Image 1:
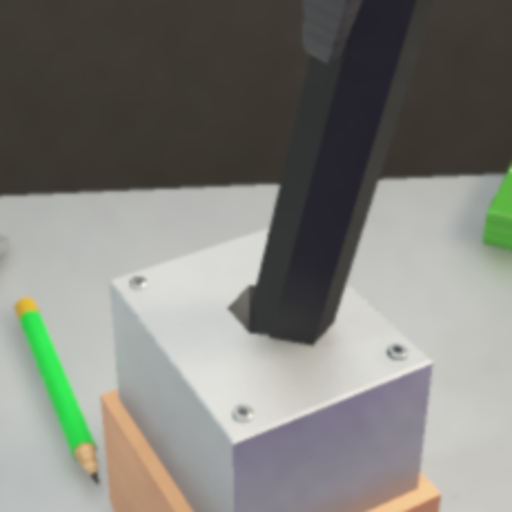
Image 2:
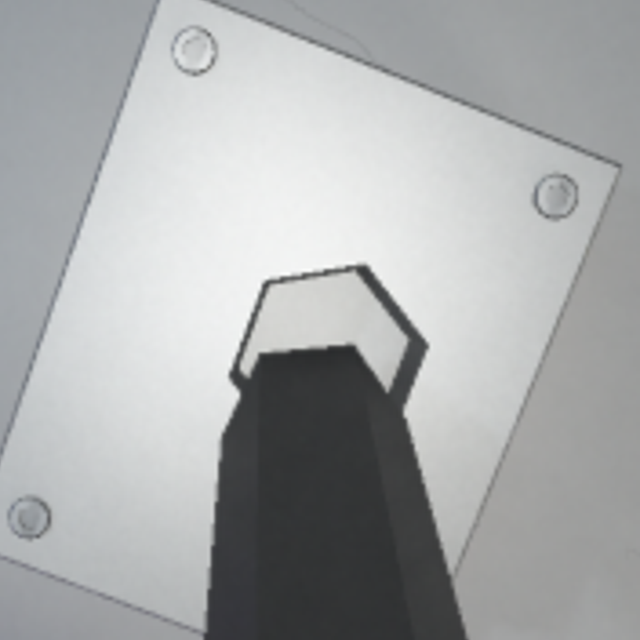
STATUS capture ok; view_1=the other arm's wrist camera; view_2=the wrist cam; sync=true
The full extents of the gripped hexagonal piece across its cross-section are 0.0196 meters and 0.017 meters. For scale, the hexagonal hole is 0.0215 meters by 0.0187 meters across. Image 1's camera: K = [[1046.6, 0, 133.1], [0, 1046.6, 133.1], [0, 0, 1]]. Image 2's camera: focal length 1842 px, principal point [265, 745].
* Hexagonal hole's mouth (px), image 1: [272, 308]
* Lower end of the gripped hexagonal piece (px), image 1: [292, 315]
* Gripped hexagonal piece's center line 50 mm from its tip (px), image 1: [339, 143]
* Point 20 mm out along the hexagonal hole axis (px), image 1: [273, 239]
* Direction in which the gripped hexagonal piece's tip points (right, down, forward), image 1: [-0.10, 0.80, 0.59]
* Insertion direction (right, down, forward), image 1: [0.05, 0.87, 0.49]
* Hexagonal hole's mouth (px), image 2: [328, 361]
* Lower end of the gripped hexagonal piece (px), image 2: [313, 428]
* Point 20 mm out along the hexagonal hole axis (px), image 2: [331, 366]
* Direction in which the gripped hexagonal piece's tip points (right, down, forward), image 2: [0.00, -0.41, 0.91]
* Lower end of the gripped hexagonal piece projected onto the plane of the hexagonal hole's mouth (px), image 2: [313, 427]
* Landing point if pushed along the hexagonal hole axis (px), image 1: [292, 324]
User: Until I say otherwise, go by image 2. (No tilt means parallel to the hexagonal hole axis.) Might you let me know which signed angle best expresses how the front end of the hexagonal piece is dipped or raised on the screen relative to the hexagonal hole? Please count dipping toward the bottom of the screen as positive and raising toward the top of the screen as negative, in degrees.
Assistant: -11.3°
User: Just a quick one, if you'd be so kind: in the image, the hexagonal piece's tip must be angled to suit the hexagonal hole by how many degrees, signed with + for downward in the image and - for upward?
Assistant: +11.3°
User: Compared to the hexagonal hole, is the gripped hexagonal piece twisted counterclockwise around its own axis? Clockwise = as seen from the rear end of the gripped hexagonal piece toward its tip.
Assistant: No
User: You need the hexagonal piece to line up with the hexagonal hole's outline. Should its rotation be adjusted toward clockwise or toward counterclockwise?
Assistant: It should be adjusted toward counterclockwise.
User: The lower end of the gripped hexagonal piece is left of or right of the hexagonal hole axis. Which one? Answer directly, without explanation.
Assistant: Left
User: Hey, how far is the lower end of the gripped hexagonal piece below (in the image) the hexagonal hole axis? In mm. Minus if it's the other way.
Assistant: 7
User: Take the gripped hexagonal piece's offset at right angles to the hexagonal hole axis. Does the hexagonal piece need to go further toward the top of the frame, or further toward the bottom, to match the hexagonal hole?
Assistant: Further toward the top
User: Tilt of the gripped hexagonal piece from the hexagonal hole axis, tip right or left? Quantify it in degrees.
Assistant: Left, 1.0°
